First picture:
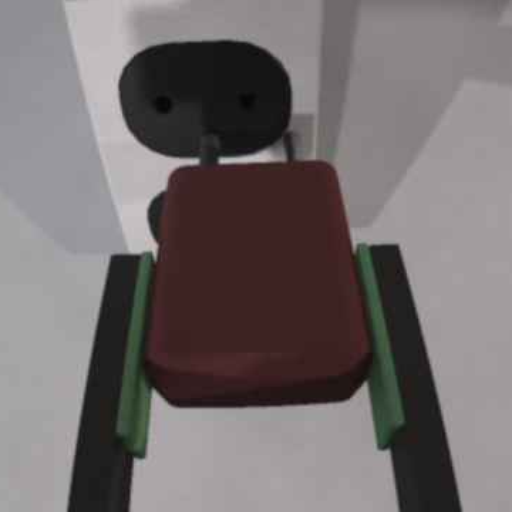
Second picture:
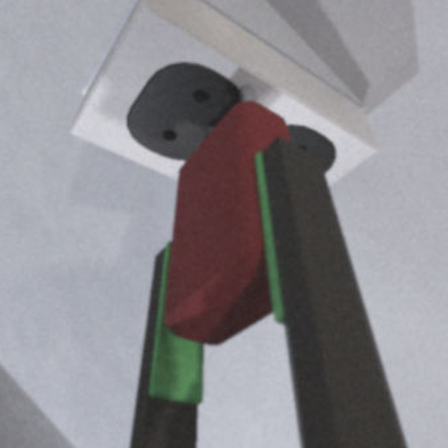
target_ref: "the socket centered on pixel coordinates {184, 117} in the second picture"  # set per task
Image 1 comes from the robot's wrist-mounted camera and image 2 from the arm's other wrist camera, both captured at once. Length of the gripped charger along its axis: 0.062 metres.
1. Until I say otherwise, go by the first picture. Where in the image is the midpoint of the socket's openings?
(204, 103)
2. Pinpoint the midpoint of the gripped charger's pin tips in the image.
(251, 138)
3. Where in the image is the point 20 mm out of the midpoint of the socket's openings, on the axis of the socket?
(195, 161)
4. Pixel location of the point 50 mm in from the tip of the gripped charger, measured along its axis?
(257, 326)
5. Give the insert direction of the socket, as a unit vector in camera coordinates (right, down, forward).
[0.01, -0.65, 0.76]
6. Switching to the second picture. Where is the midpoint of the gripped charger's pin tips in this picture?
(228, 110)
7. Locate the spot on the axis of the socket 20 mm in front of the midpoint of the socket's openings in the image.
(179, 163)
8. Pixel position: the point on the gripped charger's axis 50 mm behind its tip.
(234, 255)
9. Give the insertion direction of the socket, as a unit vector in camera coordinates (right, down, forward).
[-0.01, -0.67, 0.74]
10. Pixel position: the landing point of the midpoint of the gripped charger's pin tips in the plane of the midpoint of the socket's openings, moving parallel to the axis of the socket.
(228, 109)
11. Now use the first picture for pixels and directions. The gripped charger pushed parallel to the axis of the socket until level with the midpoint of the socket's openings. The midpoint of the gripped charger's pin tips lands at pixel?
(251, 137)
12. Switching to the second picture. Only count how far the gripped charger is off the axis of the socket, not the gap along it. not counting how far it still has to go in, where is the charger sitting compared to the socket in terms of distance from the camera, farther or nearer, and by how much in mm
nearer, 3.8 mm
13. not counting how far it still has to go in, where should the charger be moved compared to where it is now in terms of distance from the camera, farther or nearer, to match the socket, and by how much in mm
farther, 3.8 mm
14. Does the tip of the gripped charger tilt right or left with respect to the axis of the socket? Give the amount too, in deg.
left, 1 degree
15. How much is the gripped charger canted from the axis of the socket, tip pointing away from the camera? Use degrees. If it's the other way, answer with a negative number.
1
